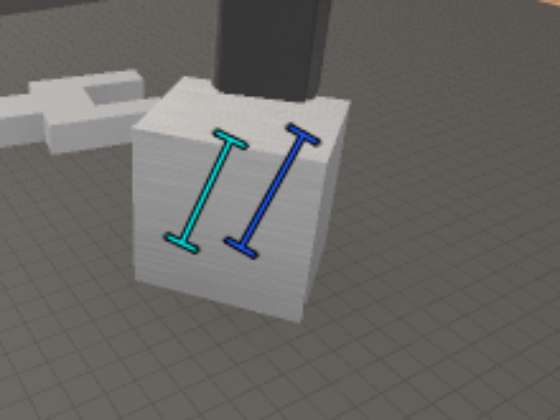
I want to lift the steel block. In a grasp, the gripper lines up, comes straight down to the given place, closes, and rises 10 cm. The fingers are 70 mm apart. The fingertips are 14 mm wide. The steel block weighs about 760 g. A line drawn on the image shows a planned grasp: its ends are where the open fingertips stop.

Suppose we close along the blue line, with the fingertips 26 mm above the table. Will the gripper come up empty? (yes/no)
no
